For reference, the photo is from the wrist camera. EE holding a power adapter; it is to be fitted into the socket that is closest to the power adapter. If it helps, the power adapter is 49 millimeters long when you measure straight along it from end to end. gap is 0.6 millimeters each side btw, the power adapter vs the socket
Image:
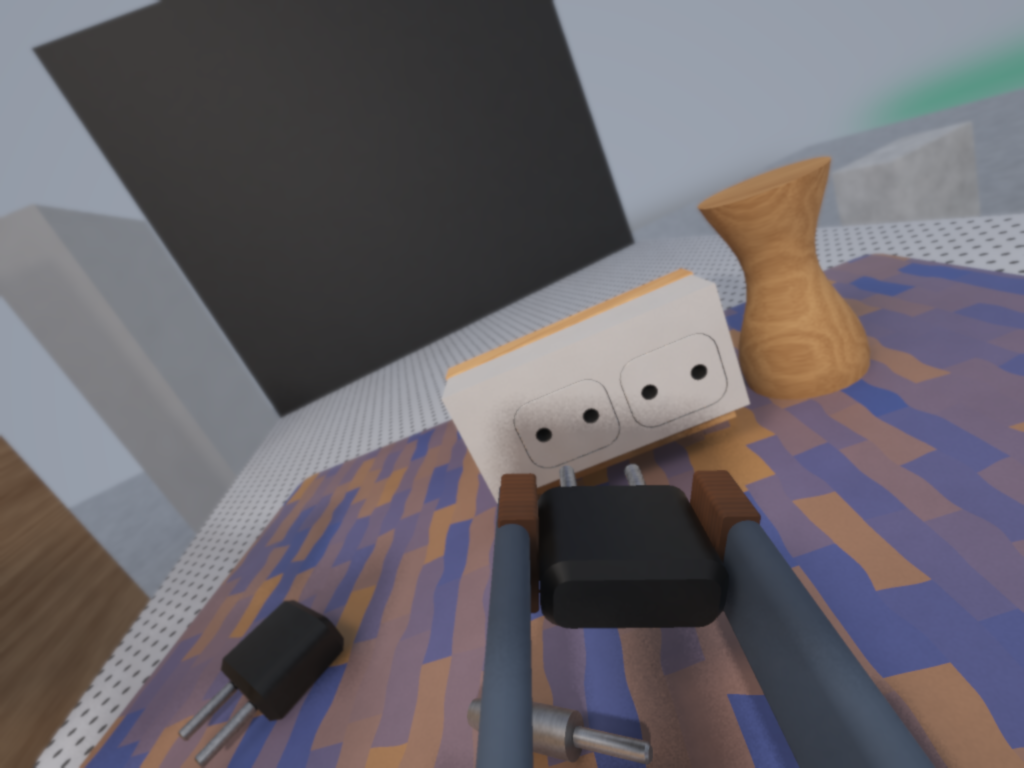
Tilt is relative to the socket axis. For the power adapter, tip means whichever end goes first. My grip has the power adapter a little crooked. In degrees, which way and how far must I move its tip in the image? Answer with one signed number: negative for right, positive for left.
3°

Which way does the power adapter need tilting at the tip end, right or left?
Left

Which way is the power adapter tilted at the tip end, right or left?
Right

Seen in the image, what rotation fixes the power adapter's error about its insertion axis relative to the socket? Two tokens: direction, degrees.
anticlockwise 22

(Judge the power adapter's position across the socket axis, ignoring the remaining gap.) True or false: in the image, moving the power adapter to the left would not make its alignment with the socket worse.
True

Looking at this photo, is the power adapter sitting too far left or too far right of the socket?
It's sitting too far right.

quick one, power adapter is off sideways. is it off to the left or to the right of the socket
to the right

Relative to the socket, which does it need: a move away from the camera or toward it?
away

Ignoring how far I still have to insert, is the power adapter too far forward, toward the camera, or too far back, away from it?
It's too far forward.
